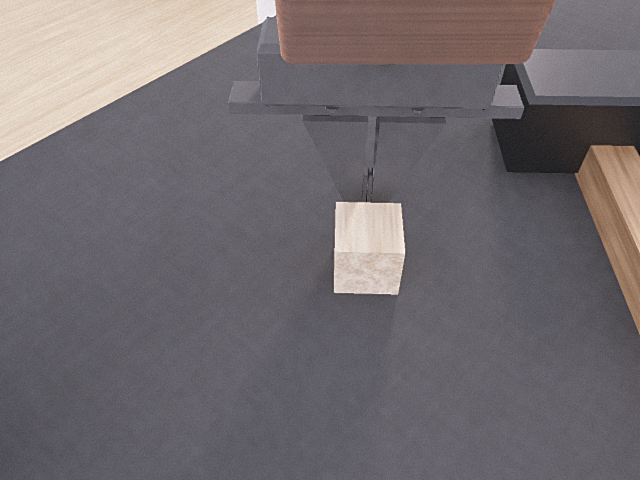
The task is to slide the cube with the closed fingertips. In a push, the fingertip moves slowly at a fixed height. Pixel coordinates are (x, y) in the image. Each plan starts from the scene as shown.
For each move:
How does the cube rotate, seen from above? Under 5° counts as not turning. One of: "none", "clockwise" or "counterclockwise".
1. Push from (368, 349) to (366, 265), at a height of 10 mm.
none
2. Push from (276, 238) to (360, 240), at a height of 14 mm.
clockwise
